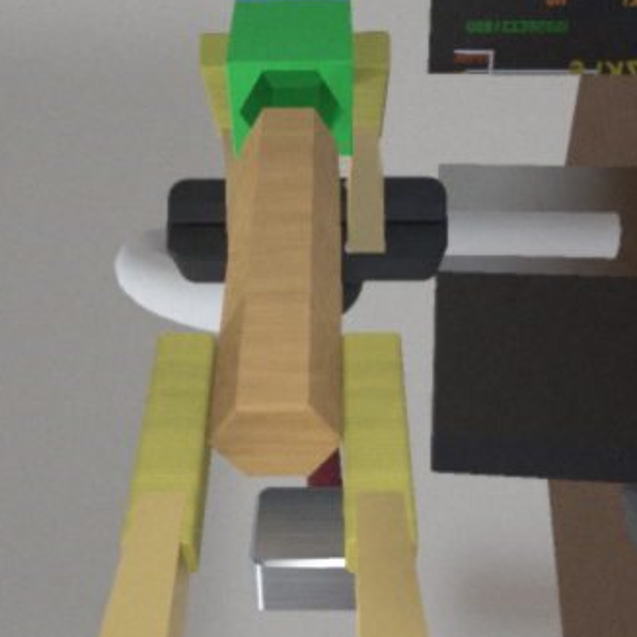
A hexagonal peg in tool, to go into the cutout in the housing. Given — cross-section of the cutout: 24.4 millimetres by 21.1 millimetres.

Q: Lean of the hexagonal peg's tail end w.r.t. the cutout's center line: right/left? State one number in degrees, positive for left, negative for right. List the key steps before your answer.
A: Tip at (290, 143)
50 mm back along its center line: (282, 295)
If it were straight, that would be at (283, 295)
The difference has a component of 0.9 px left
At about 5.29 px/mm, that's 0.9 / 5.29 = 0.2 mm
Its tail end leans asin(0.2 / 50) = 0° that way
Answer: 0
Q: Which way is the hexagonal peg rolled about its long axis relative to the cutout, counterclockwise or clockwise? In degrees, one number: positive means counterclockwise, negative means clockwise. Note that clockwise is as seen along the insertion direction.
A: 0
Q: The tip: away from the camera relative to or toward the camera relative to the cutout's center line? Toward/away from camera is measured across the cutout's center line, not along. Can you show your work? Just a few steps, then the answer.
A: Tip at (290, 143), cutout at (291, 112)
Gap along the axis ≈ 5.7 mm
Pushed straight in, it lands at (290, 129)
Its miss has a component of 17.5 px away from the camera
Scale that way ≈ 3.73 px/mm
Offset = 17.5 / 3.73 = 4.7 mm
Answer: away
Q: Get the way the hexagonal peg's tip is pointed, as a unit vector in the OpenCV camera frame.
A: [0.00, -0.73, 0.69]
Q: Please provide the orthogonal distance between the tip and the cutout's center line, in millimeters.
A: 4.7 mm
